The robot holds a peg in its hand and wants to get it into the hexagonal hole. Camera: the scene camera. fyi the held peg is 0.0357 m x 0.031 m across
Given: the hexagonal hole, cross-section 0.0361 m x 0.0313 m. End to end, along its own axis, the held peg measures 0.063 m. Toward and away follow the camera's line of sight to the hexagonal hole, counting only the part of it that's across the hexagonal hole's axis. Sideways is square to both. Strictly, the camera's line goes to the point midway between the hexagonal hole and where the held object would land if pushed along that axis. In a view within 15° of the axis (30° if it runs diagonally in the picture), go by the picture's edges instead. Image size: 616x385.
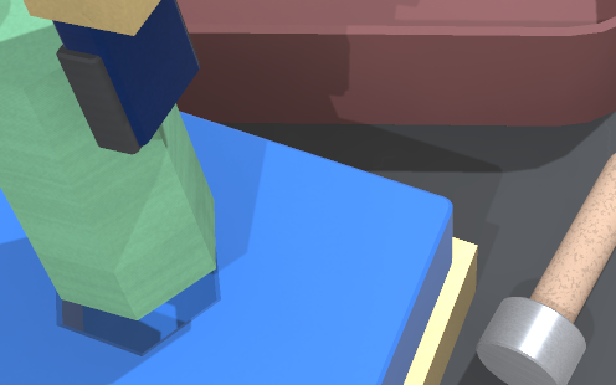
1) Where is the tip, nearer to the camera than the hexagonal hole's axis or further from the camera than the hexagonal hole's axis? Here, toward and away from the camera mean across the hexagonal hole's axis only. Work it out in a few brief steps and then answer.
Tip at (139, 248), hexagonal hole at (136, 270)
Gap along the axis ≈ 11.2 mm
Pushed straight in, it lands at (148, 273)
Its miss has a component of 7.4 px nearer to the camera
Scale that way ≈ 4.3 px/mm
Offset = 7.4 / 4.3 = 1.7 mm
Answer: nearer

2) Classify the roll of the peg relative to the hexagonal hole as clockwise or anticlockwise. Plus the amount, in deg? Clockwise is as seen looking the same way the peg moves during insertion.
clockwise, 1°

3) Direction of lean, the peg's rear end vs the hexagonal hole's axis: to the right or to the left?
left

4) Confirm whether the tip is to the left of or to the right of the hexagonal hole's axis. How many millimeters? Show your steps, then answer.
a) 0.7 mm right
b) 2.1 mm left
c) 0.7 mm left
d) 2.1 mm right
Tip at (139, 248), hexagonal hole at (136, 270)
Gap along the axis ≈ 11.2 mm
Pushed straight in, it lands at (148, 273)
Its miss has a component of 10.3 px to the right
Scale that way ≈ 4.97 px/mm
Offset = 10.3 / 4.97 = 2.1 mm
Answer: d

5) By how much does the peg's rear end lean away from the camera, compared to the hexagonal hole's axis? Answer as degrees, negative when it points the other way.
15

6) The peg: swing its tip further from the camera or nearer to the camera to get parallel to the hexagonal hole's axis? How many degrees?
further, 15°
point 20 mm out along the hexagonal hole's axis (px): (118, 225)
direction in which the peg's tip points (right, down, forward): [0.16, 0.70, 0.69]
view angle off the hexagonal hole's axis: 28°
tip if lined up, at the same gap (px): (126, 245)
